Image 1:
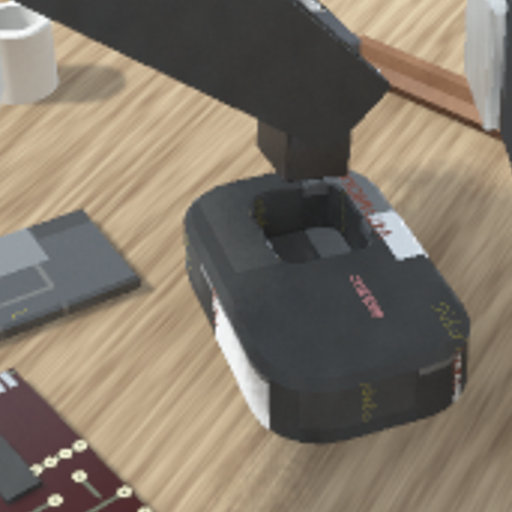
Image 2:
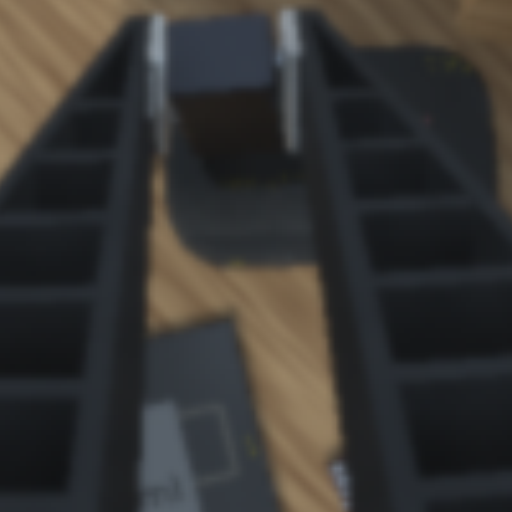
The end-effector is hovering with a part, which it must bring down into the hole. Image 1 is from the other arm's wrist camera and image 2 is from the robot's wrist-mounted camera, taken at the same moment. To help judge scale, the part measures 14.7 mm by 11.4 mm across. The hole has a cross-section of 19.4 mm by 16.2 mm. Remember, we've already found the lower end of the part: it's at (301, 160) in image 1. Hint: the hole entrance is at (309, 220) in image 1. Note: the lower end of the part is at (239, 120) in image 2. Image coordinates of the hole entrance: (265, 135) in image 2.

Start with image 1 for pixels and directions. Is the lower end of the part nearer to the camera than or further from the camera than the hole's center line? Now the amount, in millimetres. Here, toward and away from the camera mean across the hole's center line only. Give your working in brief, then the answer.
Image 1: tip at (301, 160), hole at (309, 220)
Image 2: tip at (239, 120), hole at (265, 135)
Let g be the gap along the axis, d the offset away from image 1's camera, and s the offset to the right in image 1
s ≈ -1.3 mm
In image 1 it looks 9.7 mm out along the axis: 0.8 g + 0.6 d = 9.7
In image 2 it looks -4.1 mm across the axis (right is positive): -0.97 d + 0.22 s = -4.1
Solving: g = 9.2 mm, d = 3.9 mm
Answer: Further, 3.9 mm

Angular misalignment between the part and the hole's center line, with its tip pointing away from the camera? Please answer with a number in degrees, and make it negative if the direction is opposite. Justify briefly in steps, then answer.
If it were straight, the part would be seen about 56° from end-on
It's seen about 64° from end-on
Its top leans 64 - 56 = 8° further from the camera, so its tip points nearer to the camera
Answer: -8
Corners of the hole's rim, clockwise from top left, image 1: (244, 198), (333, 178), (378, 242), (283, 265)
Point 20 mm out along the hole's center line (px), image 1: (308, 118)
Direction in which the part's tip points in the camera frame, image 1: [-0.07, 0.92, 0.38]
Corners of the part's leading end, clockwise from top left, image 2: (190, 90), (285, 82), (289, 152), (192, 159)
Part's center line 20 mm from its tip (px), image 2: (221, 64)
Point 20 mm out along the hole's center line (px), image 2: (268, 100)
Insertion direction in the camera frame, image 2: [-0.01, 0.28, 0.96]
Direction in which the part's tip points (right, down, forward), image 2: [0.10, 0.40, 0.91]
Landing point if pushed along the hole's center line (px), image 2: (239, 136)
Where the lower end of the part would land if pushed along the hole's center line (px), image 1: (301, 206)
